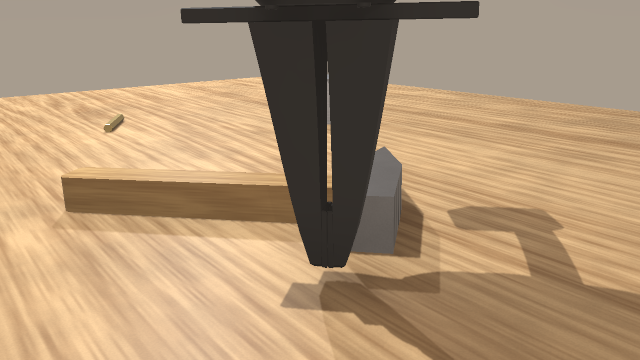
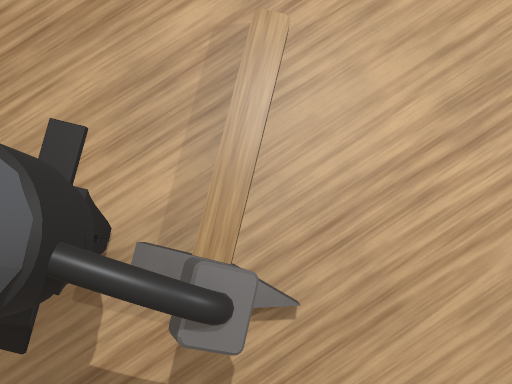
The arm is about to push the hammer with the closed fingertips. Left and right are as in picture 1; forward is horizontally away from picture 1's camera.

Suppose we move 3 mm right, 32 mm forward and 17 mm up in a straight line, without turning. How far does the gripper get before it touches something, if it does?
About 28 mm
